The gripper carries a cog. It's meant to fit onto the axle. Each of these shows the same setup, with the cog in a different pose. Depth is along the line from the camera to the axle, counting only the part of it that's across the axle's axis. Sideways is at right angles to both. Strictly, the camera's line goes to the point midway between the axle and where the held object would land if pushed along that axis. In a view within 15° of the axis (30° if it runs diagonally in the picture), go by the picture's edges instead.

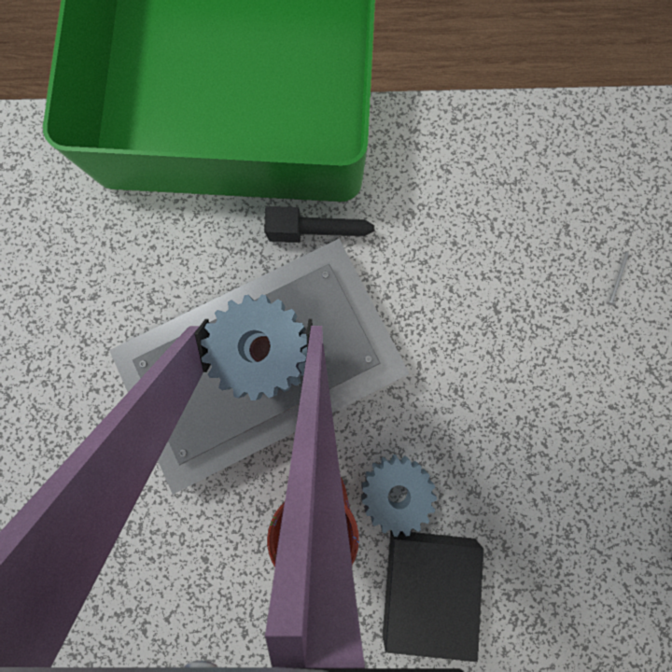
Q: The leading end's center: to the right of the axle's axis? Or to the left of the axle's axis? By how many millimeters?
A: right, 0.2 mm
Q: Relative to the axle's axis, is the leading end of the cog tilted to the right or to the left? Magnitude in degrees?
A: 0°
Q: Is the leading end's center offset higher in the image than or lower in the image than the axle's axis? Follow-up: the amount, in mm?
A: higher, 0.1 mm
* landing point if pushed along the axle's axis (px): (262, 349)
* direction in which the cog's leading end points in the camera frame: [-0.01, 0.11, 0.99]
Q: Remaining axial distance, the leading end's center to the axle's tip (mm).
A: Unclear when looking along the axis: roughly 0 to 17 mm. A look from the side would help.

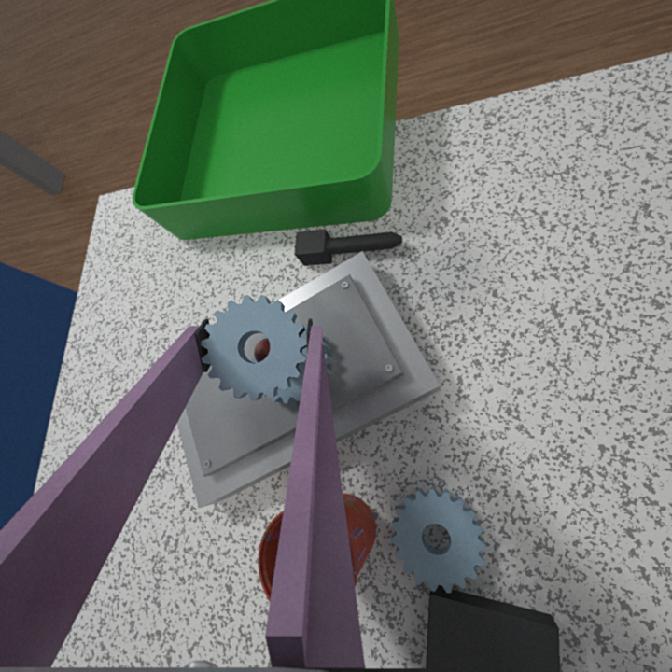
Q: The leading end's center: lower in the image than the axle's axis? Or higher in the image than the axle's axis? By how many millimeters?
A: lower, 0.1 mm
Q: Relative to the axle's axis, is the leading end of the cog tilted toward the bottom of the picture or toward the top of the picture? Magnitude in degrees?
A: up, 2°
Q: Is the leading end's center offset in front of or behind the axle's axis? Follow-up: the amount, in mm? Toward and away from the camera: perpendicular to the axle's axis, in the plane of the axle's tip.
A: in front, 2.2 mm
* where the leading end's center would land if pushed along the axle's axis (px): (267, 352)
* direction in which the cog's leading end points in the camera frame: [0.00, 0.09, 1.00]
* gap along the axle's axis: 8.0 mm

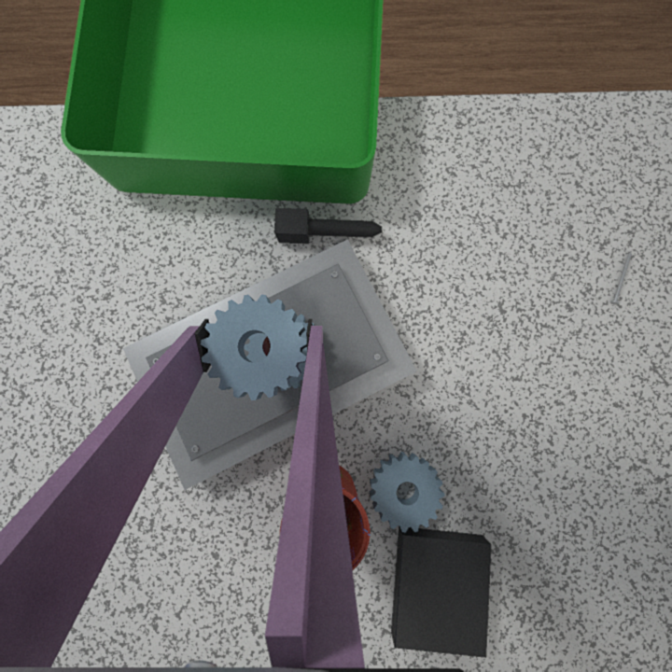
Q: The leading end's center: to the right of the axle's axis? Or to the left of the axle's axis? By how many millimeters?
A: left, 5.2 mm
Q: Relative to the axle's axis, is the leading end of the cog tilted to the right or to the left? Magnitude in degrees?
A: left, 1°
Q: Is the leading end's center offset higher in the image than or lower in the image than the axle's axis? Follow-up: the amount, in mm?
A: lower, 2.0 mm
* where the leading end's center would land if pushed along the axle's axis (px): (264, 350)
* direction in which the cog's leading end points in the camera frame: [-0.01, 0.11, 0.99]
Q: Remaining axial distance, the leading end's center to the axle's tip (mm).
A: Unclear when looking along the axis: roughly 3 to 21 mm. A look from the side would help.

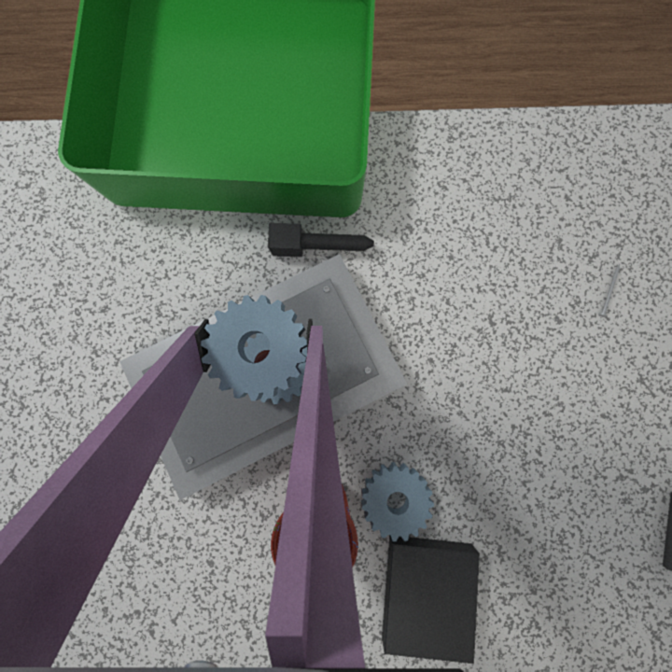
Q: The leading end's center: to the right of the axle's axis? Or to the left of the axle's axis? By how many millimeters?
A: right, 0.1 mm
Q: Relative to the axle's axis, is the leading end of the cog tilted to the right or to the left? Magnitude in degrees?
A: 0°
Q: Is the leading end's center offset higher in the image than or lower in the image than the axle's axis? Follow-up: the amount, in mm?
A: higher, 6.1 mm
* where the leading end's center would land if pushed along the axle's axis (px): (266, 350)
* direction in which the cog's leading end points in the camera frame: [0.00, 0.09, 1.00]
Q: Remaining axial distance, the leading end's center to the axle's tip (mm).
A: Unclear when looking along the axis: roughly 8 to 27 mm. A look from the side would help.

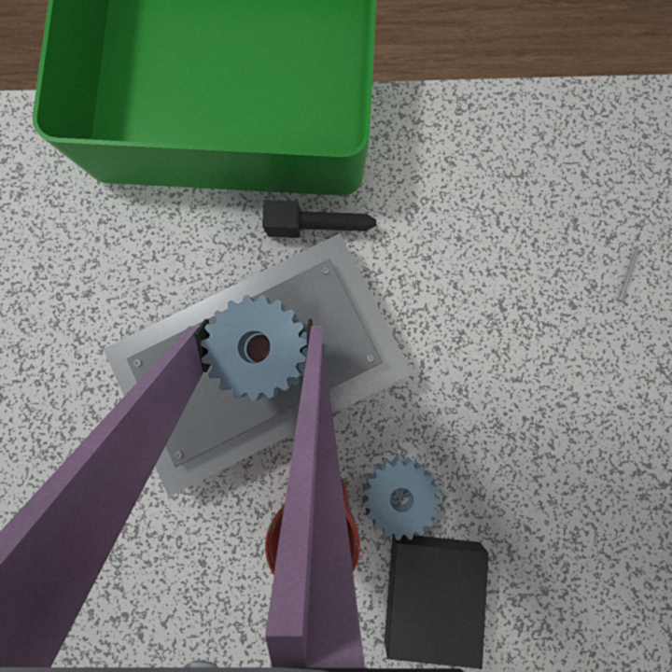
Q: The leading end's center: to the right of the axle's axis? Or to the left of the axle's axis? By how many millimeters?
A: 0.0 mm
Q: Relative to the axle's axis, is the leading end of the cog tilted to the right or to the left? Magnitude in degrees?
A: 0°
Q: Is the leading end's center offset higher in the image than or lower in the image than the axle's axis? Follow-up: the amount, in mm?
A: 0.0 mm
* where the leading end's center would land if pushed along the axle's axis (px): (259, 348)
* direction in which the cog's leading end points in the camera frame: [0.00, 0.09, 1.00]
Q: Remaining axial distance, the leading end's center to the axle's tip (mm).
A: Unclear when looking along the axis: roughly 0 to 10 mm. A look from the side would help.

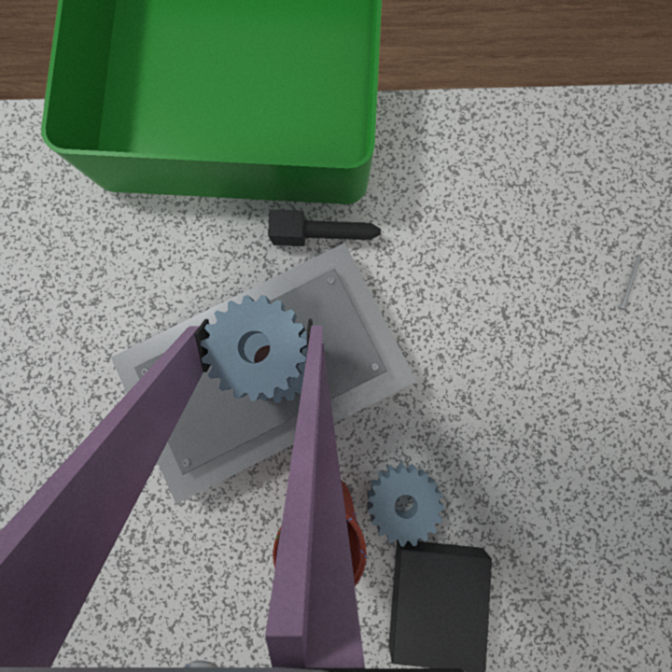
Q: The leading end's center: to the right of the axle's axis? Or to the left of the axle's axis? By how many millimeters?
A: left, 3.0 mm
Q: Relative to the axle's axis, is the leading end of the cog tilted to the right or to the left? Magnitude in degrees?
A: 0°
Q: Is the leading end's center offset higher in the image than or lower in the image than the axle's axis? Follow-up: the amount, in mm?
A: higher, 5.0 mm
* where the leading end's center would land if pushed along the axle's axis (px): (261, 348)
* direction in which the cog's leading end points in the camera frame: [0.00, 0.09, 1.00]
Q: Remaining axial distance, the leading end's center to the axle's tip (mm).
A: Unclear when looking along the axis: roughly 0 to 13 mm. A look from the side would help.
